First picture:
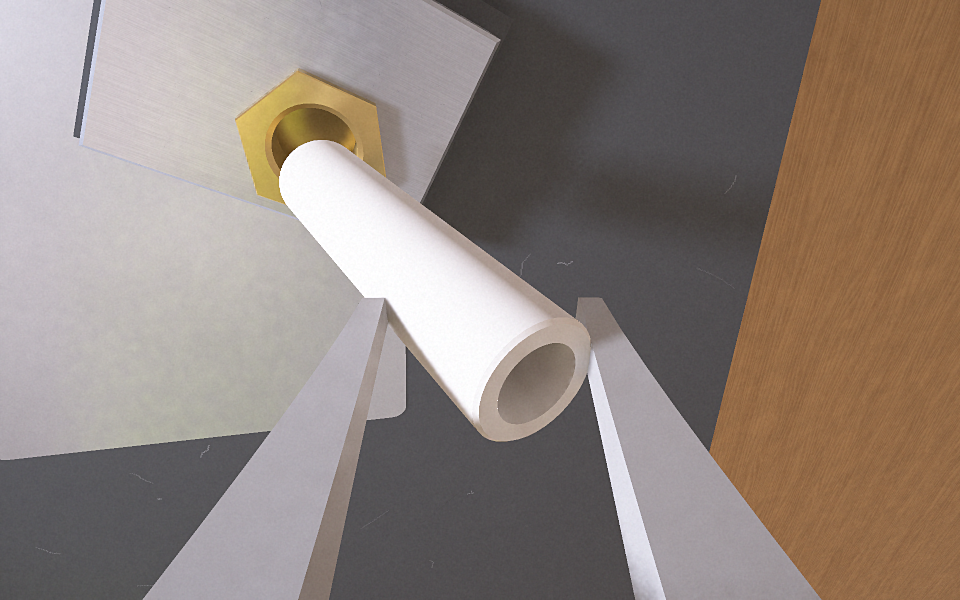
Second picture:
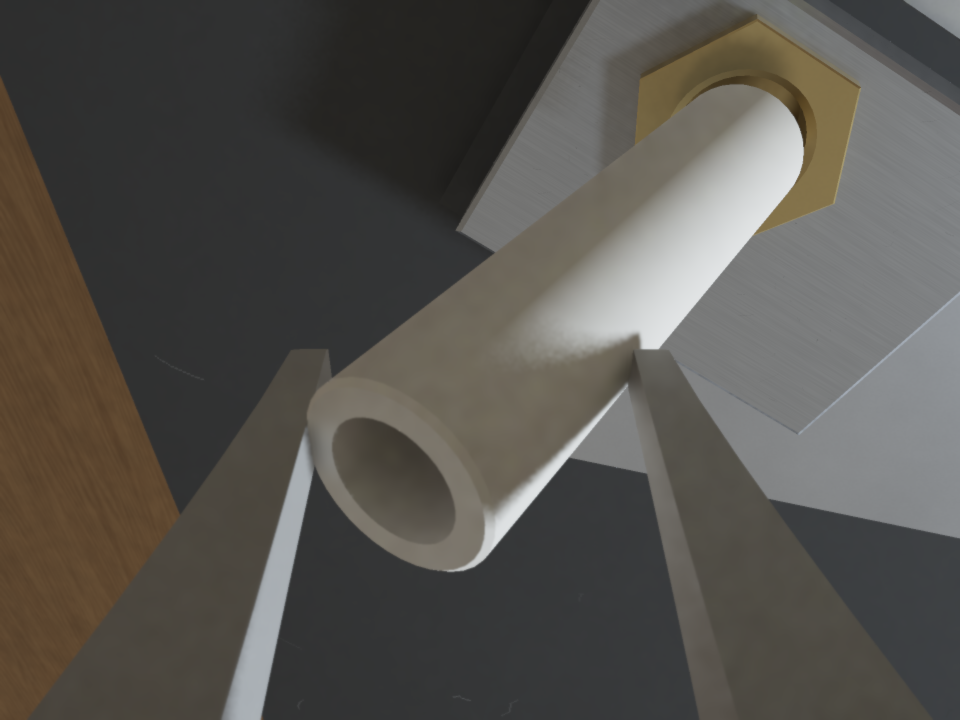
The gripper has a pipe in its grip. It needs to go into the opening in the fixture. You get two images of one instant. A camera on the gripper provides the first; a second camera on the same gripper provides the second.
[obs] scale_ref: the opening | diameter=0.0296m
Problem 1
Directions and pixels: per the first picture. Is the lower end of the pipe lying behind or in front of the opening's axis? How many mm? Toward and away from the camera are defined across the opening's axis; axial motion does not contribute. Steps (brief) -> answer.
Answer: The first picture: leading end at (321, 181), opening at (315, 152)
The second picture: leading end at (735, 151), opening at (738, 143)
Let g be the gap along the axis, d the offset away from the first picture's camera, and s the offset to the right in the first picture
s ≈ 2.8 mm
In the first picture it looks 9.3 mm out along the axis: 0.33 g + 0.94 d - 0.02 s = 9.3
In the second picture it looks 1.5 mm out along the axis: 0.36 g - 0.84 d - 0.41 s = 1.5
Solving: g = 16.8 mm, d = 4.1 mm
Answer: behind, 4.1 mm
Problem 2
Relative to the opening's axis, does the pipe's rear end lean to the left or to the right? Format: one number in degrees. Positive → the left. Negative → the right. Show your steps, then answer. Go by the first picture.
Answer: Leading end at (321, 181)
50 mm back along its center line: (384, 240)
If it were straight, that would be at (318, 254)
The difference has a component of 64.8 px to the right
At about 3.84 px/mm, that's 64.8 / 3.84 = 16.9 mm
Its rear end leans asin(16.9 / 50) = 20° that way, so its leading end points to the left
Answer: -20
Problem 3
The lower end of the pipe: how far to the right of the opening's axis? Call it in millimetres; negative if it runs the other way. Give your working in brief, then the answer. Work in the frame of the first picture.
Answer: Leading end at (321, 181), opening at (315, 152)
Gap along the axis ≈ 16.8 mm
Pushed straight in, it lands at (322, 163)
Its miss has a component of 8.2 px to the right
Scale that way ≈ 2.93 px/mm
Offset = 8.2 / 2.93 = 2.8 mm
Answer: 2.8
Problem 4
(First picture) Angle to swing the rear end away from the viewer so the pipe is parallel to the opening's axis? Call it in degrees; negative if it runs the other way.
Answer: 5
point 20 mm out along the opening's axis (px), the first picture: (313, 172)
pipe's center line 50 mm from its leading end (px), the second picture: (635, 247)
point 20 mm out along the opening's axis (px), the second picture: (740, 178)
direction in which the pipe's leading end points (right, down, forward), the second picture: [0.55, -0.50, 0.67]
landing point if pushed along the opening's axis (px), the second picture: (734, 123)
